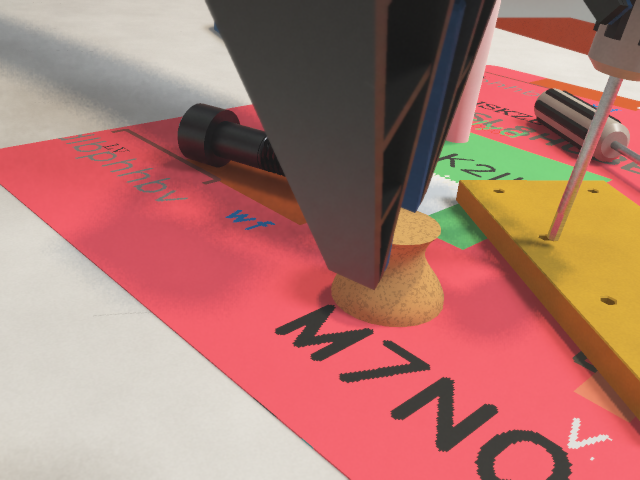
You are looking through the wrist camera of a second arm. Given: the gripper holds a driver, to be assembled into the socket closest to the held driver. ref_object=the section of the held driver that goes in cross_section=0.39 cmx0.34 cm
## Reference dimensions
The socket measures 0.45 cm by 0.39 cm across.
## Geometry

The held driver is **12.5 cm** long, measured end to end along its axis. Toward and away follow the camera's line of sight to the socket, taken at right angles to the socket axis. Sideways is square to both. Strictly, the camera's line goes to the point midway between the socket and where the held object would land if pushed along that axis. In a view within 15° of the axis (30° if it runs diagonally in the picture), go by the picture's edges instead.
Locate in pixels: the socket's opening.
[544, 237]

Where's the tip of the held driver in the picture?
[552, 239]

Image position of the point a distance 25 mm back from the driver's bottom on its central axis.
[579, 170]

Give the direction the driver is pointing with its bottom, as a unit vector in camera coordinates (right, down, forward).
[-0.18, 0.86, 0.47]

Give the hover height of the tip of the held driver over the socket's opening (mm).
2

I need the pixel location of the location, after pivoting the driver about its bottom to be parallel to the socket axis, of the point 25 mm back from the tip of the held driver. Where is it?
[570, 168]

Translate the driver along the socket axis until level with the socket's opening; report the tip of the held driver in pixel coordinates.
[550, 245]

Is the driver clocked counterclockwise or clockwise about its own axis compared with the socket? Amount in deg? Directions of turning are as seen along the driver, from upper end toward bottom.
Unclear from this view: somewhere between 5 deg clockwise and 33 deg counterclockwise. I'd look again from closer, or from another side.

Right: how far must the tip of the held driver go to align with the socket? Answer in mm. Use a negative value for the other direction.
-2

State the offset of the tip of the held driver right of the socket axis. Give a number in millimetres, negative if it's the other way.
2

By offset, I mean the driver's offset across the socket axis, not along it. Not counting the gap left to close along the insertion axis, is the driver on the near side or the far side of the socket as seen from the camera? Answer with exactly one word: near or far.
near
